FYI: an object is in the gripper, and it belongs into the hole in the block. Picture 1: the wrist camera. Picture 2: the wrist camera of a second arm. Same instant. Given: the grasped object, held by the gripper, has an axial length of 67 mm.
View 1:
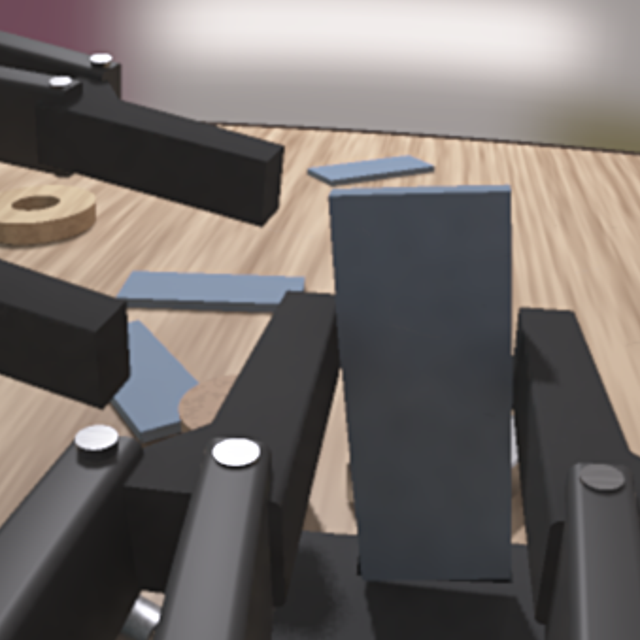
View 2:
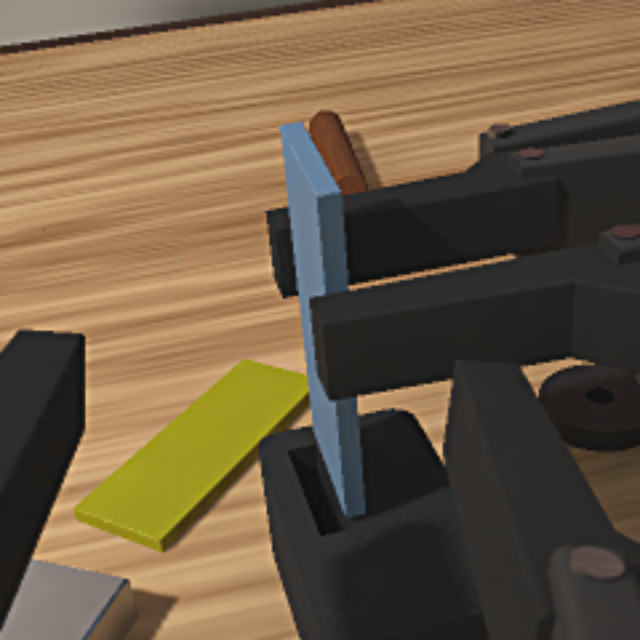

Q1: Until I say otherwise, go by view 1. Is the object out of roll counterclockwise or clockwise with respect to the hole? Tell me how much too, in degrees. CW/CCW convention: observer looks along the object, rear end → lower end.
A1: Clockwise, 0.9 degrees

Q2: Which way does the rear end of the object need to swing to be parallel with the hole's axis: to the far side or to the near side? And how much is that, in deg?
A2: Near side, 1.0 degrees

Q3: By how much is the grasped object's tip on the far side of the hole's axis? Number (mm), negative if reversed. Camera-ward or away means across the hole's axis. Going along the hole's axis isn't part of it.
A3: -4

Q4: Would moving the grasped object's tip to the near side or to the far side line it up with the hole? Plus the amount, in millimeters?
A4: Far side, 4 mm
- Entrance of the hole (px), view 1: (434, 569)
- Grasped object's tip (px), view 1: (436, 573)
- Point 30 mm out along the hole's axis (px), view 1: (446, 425)
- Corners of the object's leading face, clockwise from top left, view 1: (364, 567), (509, 565), (511, 579), (362, 581)
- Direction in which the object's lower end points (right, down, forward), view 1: [0.02, 0.93, 0.38]
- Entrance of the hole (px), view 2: (317, 487)
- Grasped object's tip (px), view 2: (338, 470)
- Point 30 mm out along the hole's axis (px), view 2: (303, 355)
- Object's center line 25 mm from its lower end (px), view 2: (328, 368)
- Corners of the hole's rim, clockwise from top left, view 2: (287, 450), (315, 444), (351, 528), (320, 536)
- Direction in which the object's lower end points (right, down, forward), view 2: [0.08, 0.80, 0.60]
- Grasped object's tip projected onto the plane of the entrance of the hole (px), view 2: (339, 482)
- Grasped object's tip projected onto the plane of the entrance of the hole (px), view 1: (435, 585)
